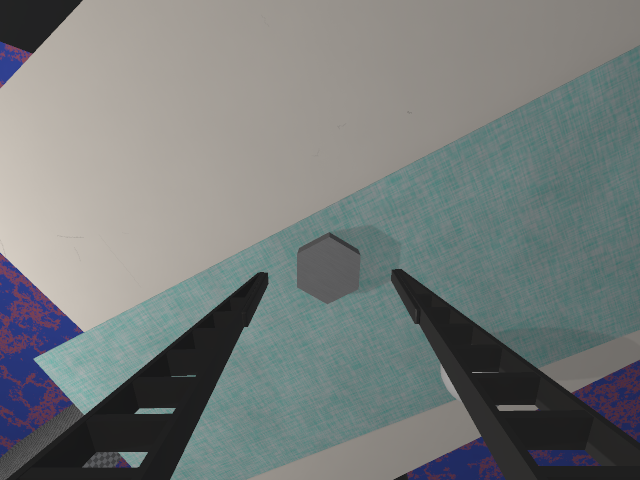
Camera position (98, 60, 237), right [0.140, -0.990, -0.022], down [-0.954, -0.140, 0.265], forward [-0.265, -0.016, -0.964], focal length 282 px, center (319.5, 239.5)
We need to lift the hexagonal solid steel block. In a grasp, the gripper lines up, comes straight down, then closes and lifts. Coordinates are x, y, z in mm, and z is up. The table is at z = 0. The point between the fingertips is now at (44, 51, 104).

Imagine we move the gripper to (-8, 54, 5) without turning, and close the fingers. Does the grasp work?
No.

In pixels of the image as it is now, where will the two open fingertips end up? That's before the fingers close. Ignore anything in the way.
(280, 287) and (350, 285)

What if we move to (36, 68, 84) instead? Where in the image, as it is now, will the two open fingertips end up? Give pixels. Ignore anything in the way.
(244, 271) and (351, 269)

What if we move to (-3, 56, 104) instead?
(250, 353) and (363, 352)
